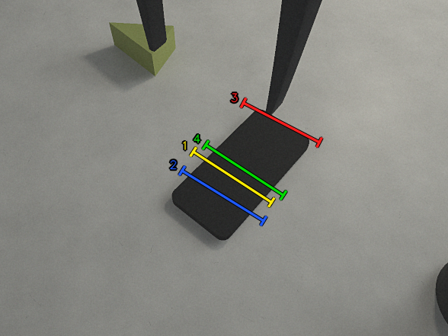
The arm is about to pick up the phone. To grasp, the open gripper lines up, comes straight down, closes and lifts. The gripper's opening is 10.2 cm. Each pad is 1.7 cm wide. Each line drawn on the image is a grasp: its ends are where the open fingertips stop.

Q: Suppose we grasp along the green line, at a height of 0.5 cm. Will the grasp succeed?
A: Yes.
